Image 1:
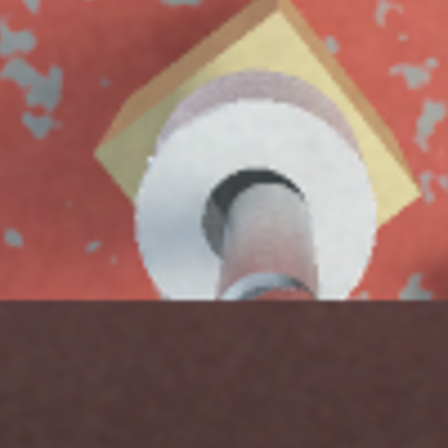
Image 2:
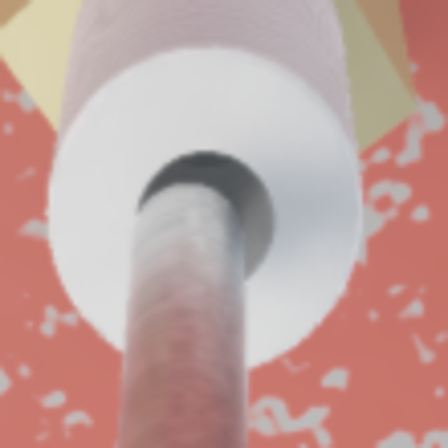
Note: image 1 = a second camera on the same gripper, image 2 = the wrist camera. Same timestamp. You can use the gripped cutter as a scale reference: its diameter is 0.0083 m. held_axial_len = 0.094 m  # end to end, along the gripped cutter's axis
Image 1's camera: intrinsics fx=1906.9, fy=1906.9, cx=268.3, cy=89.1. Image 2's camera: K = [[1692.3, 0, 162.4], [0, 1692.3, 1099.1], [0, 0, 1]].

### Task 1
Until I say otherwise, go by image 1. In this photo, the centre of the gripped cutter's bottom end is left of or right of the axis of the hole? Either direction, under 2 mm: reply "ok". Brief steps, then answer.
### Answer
Leading end at (268, 224), hole at (255, 220)
Gap along the axis ≈ 2.2 mm
Pushed straight in, it lands at (268, 220)
Its miss has a component of 12.8 px right
Scale that way ≈ 10.26 px/mm
Offset = 12.8 / 10.26 = 1.2 mm
Final answer: ok
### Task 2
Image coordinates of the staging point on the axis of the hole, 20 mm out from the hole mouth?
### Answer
(254, 262)
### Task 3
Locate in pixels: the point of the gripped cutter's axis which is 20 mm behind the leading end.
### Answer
(268, 267)
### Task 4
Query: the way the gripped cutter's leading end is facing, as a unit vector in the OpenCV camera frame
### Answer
[0.00, -0.11, 0.99]
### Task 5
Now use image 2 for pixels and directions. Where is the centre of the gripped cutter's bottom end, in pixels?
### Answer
(187, 238)
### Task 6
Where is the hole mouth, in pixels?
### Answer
(204, 225)
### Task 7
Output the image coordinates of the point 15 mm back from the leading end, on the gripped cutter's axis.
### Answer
(185, 336)
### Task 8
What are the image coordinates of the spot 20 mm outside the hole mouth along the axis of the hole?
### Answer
(203, 357)
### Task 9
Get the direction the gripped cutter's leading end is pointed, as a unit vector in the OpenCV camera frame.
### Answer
[0.02, -0.77, 0.64]
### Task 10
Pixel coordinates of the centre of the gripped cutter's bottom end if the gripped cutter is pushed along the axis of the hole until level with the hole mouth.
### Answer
(188, 225)
